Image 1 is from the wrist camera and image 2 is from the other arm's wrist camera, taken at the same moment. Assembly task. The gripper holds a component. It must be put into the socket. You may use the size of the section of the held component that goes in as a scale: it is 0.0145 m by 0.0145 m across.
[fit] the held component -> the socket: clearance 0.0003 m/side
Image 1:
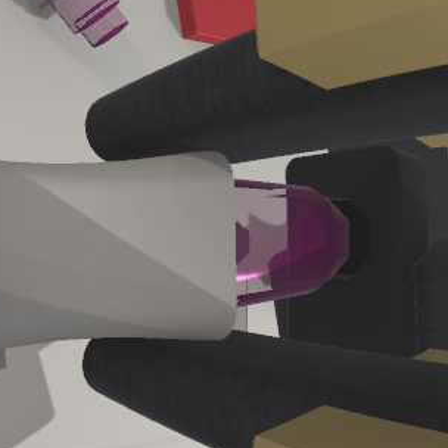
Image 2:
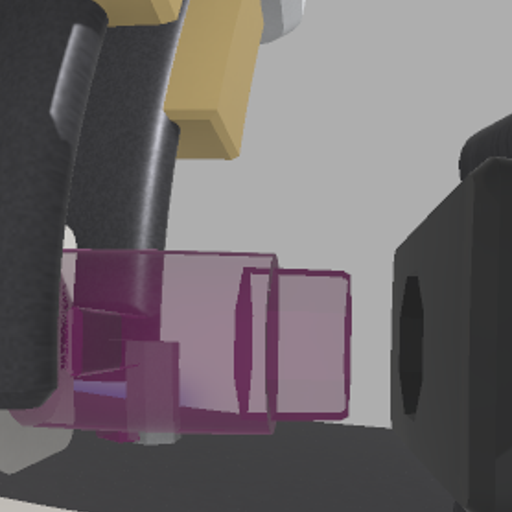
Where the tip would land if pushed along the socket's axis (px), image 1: (334, 238)
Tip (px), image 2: (347, 345)
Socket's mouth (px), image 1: (334, 238)
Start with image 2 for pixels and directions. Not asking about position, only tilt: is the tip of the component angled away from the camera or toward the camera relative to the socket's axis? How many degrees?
0°
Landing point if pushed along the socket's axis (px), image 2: (409, 346)
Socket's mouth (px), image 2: (409, 345)
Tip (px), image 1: (315, 238)
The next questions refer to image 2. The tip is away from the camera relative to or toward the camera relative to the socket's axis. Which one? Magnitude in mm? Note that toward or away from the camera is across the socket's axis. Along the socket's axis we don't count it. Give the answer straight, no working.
0.1 mm away
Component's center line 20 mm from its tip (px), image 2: (159, 341)
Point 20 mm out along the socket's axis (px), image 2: (218, 341)
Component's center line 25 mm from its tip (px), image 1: (217, 243)
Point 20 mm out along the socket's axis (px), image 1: (270, 241)
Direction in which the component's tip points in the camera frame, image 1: [0.80, -0.03, 0.60]
